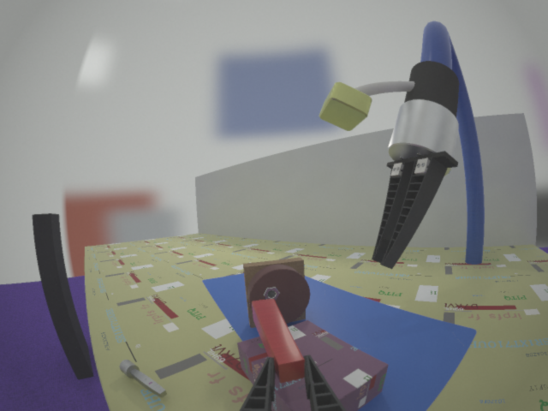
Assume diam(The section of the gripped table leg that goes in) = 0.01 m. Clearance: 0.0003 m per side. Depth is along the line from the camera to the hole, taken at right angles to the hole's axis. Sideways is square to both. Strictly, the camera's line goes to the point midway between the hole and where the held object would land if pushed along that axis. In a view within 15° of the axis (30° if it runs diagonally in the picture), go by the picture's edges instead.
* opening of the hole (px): (271, 294)
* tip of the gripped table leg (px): (260, 303)
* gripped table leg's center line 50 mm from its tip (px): (268, 321)
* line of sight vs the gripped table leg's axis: 23°
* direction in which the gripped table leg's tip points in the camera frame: [-0.20, 0.06, 0.98]

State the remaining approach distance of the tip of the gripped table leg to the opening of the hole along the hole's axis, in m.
Unclear from this far: probably 0.021 to 0.051 m. A closer look would settle it.
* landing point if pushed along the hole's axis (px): (257, 295)

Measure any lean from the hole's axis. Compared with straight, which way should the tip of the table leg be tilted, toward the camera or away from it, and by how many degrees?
Toward the camera, 3°

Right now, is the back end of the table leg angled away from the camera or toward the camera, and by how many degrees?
Toward the camera, 3 degrees

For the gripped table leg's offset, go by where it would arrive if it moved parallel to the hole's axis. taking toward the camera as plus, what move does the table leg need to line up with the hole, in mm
-7 mm

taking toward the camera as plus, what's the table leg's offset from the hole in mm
+7 mm
